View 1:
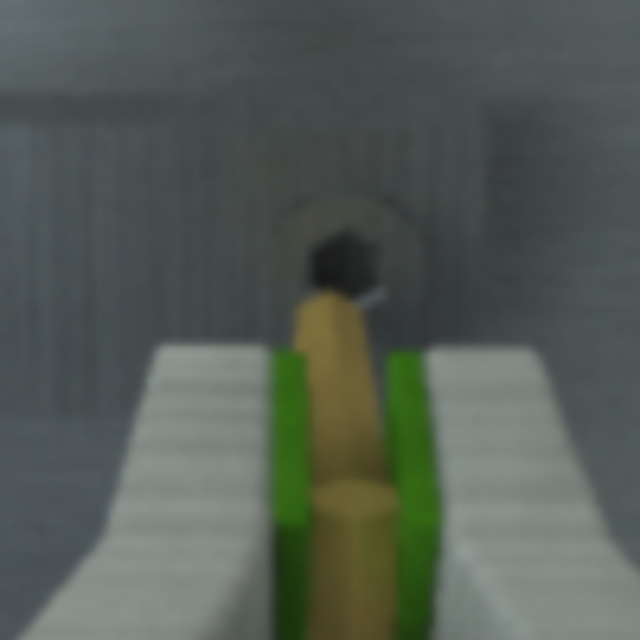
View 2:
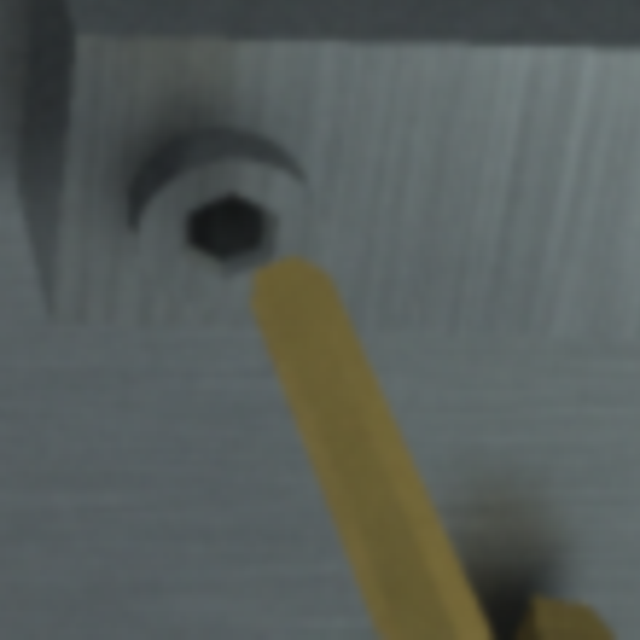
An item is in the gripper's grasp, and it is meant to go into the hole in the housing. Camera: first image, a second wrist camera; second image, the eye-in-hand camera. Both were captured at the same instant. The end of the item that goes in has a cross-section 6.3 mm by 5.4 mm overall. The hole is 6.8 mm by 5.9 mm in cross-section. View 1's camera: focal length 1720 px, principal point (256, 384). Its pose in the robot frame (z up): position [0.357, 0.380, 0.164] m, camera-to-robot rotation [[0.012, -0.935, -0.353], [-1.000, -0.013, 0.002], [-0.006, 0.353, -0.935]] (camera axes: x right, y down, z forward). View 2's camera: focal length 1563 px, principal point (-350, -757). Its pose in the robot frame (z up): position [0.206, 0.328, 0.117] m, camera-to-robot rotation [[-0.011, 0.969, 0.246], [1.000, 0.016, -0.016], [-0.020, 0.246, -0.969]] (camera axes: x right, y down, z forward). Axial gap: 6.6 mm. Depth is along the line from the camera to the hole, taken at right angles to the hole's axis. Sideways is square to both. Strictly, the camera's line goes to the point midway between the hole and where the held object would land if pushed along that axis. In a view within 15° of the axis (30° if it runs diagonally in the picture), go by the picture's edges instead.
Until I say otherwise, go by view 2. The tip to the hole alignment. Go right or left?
Left

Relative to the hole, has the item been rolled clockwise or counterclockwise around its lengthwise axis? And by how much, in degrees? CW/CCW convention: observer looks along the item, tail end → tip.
0°

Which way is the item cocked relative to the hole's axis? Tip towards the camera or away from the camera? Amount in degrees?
1° towards

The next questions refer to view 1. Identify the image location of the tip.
(328, 323)

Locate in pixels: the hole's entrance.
(346, 272)

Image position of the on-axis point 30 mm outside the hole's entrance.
(364, 392)

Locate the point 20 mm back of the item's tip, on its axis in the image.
(337, 405)

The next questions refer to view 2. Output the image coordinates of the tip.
(287, 284)

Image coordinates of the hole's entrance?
(229, 235)

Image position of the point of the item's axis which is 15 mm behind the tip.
(374, 492)

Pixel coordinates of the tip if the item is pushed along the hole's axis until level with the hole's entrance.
(255, 209)

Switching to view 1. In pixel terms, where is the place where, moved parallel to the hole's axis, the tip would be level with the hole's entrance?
(326, 300)

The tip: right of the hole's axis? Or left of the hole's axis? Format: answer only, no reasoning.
Left
